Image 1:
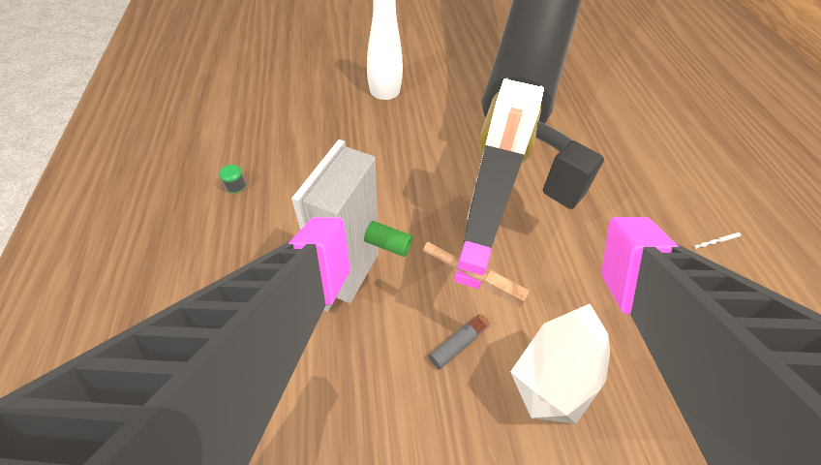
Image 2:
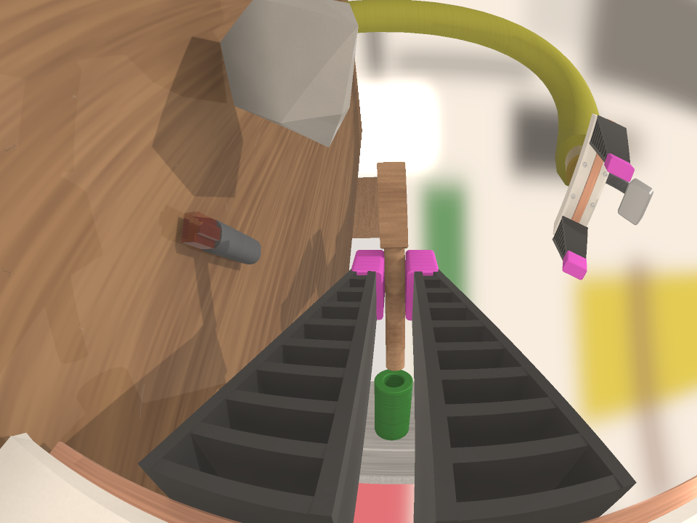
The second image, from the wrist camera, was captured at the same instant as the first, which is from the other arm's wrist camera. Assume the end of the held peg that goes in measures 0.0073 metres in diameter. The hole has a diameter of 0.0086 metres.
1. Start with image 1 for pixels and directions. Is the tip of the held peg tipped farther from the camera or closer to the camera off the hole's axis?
farther
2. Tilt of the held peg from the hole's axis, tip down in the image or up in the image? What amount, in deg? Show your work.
Tip at (425, 246)
50 mm back along its center line: (489, 280)
If it were straight, that would be at (493, 272)
The difference has a component of 9.3 px down in the image
At about 1.47 px/mm, that's 9.3 / 1.47 = 6.3 mm
Its tail end leans asin(6.3 / 50) = 7° that way, so its tip points up in the image
Answer: 7 degrees up
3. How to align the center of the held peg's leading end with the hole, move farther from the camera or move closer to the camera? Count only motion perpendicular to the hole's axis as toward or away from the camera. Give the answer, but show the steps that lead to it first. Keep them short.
Image 1: tip at (425, 246), hole at (408, 246)
Image 2: tip at (395, 366), hole at (393, 379)
Let g be the gap along the axis, d the offset away from image 1's camera, and s the offset downward in image 1
s ≈ -4.3 mm
In image 1 it looks 11.4 mm out along the axis: 0.98 g + 0.19 d = 11.4
In image 2 it looks 0.5 mm across the axis (right is positive): -0.83 d - 0.55 s = 0.5
Solving: g = 11.2 mm, d = 2.2 mm
Answer: closer
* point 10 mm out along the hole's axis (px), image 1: (421, 251)
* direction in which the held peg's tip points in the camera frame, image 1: [-0.85, -0.45, 0.26]
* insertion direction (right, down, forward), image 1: [-0.92, -0.34, 0.19]
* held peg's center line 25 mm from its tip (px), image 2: (395, 306)
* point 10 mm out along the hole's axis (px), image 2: (394, 361)
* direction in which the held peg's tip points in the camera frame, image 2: [0.05, 0.98, 0.18]
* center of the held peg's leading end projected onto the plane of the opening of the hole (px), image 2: (394, 387)
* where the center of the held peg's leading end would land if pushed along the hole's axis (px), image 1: (411, 240)
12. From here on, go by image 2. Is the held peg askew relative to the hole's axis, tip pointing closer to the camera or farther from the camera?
closer
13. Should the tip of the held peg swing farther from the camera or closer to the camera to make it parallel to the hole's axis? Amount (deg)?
8 degrees farther
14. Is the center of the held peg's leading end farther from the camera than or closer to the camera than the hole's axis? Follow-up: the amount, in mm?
4.9 mm closer
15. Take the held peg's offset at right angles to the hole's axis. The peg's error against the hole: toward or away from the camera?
Toward
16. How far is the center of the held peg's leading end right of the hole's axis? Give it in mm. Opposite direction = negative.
0.5
